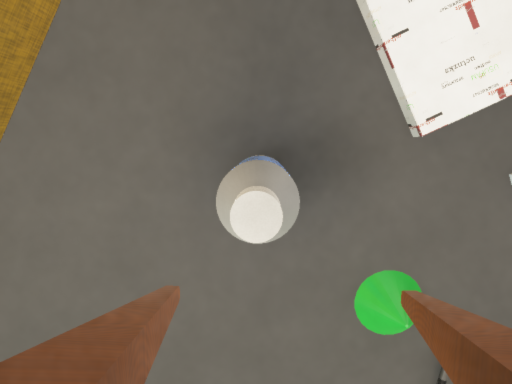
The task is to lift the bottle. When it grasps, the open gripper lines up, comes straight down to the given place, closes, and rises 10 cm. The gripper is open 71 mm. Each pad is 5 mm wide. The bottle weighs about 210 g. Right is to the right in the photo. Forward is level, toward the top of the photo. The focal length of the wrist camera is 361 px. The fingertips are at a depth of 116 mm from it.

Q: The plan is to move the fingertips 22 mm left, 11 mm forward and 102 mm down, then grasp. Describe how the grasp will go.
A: It's held firmly, and lifts cleanly.

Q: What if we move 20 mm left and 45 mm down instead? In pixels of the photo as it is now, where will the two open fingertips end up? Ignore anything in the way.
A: (158, 250) and (317, 253)

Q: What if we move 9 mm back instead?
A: (180, 319) and (399, 324)

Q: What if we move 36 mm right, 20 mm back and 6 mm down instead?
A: (289, 341) and (497, 345)

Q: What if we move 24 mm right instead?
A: (253, 293) and (477, 297)

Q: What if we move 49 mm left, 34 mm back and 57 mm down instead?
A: (109, 311) and (253, 314)
